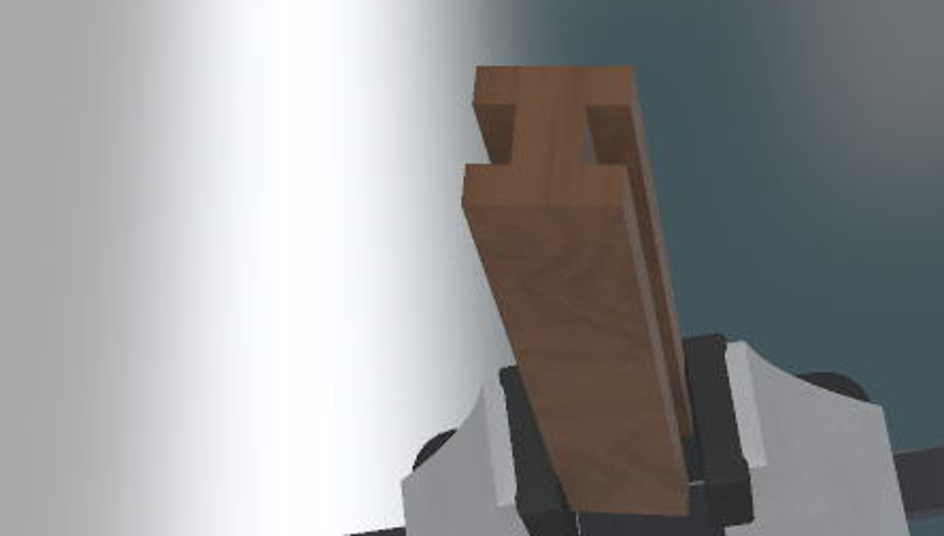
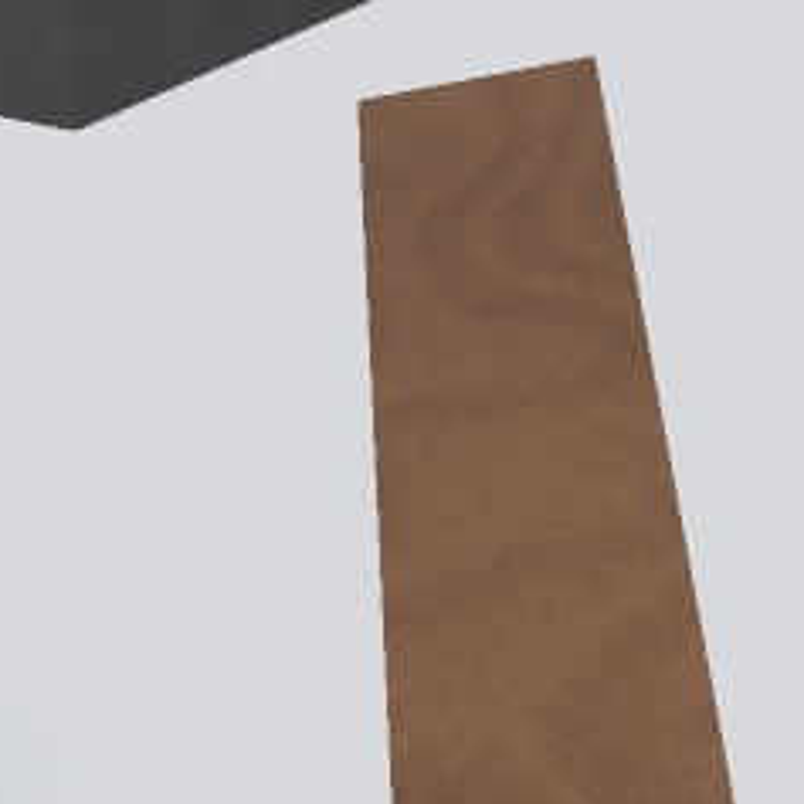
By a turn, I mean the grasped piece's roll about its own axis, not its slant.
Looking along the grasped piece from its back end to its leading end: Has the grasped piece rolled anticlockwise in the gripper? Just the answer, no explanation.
Yes

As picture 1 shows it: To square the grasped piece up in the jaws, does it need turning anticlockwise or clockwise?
Anticlockwise
